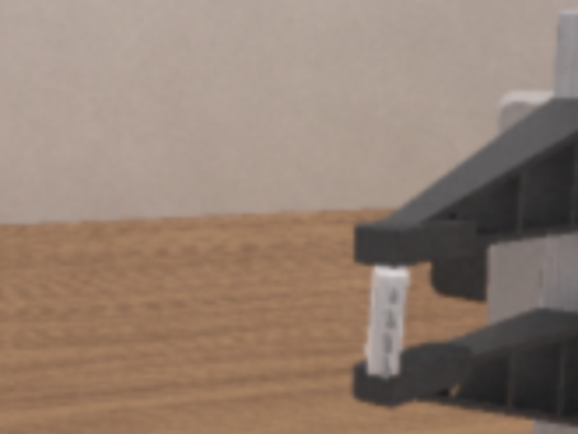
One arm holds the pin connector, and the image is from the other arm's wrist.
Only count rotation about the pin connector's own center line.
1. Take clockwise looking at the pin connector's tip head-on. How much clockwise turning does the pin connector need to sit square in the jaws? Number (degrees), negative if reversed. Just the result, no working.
-4.6
